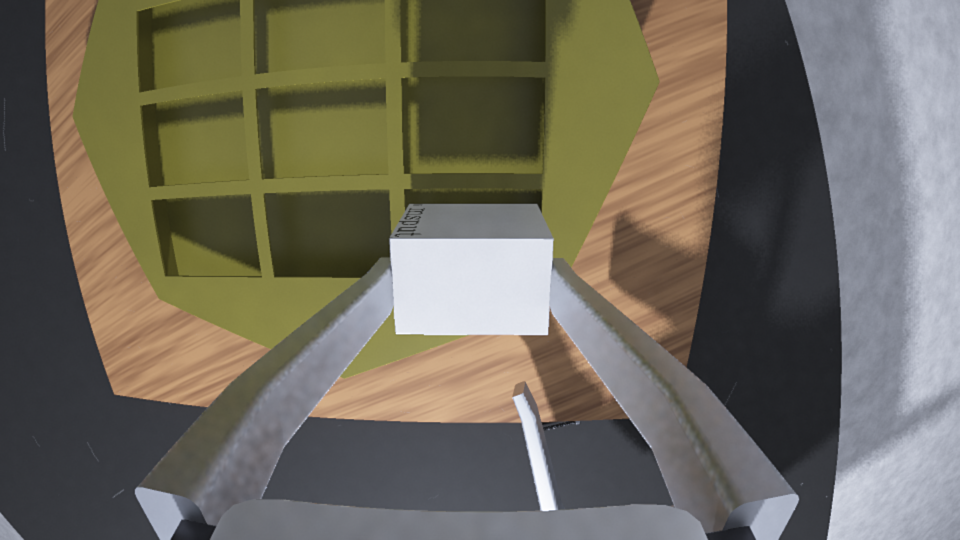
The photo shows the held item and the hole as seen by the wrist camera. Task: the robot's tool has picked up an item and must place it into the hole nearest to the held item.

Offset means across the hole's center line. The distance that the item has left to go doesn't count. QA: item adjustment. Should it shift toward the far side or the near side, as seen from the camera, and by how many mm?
Near side, 2.5 mm
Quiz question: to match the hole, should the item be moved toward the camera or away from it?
Toward it
